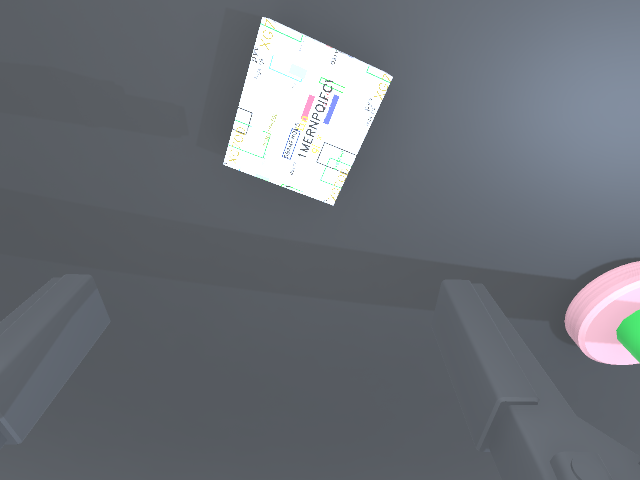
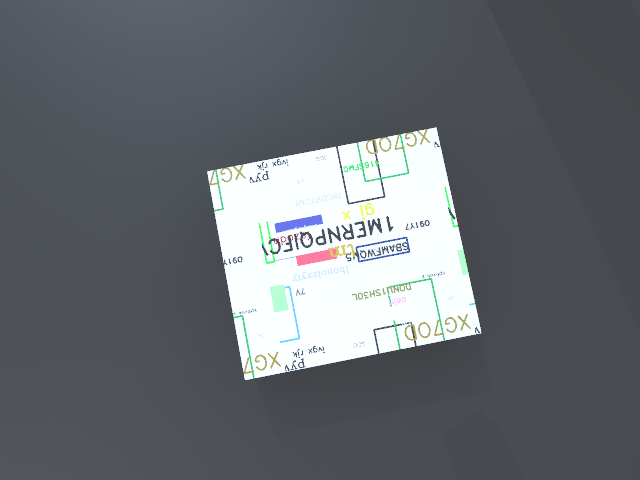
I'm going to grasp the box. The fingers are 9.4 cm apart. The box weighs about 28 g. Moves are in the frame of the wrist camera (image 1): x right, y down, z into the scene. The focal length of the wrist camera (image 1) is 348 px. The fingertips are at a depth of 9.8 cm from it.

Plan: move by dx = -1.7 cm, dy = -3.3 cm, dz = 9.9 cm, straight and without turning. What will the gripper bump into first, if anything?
Nothing

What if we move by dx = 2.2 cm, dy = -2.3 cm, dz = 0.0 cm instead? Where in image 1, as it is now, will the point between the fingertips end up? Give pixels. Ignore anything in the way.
[345, 221]

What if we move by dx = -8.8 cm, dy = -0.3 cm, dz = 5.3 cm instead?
[84, 272]
